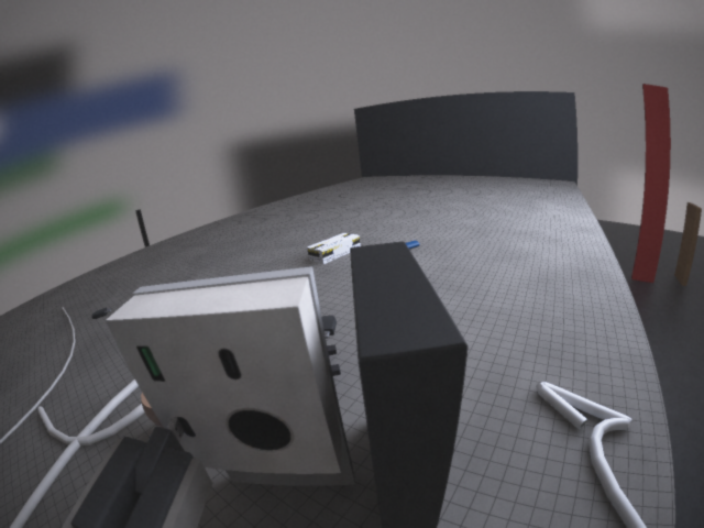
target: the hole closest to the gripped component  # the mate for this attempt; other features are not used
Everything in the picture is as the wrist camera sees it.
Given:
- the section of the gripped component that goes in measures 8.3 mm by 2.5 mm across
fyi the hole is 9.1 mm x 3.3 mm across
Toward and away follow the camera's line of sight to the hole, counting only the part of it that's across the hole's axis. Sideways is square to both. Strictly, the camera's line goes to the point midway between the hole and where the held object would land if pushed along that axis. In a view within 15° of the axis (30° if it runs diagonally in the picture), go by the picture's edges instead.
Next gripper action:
Tilt the gripped component's rear end 3 degrees to the left and 3 degrees nearer to the camera, pivoting on its tip. Roll it 7 degrees anticlockwise, as seen from its rear end. Move the gripped component 2.7 mm to the right. Then push it straight in.

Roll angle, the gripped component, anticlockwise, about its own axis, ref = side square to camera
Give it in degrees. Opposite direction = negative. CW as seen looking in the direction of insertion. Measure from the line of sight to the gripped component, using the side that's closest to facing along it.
+35

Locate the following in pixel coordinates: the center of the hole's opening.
(186, 427)

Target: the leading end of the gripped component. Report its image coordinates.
(178, 423)

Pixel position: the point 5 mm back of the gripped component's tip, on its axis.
(173, 435)

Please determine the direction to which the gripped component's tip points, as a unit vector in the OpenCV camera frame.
[-0.01, -0.44, 0.90]

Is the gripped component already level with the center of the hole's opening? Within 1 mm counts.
Yes

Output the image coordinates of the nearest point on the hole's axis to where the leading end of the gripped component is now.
(185, 428)

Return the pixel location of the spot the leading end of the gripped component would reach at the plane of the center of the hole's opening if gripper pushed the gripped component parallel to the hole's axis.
(178, 422)
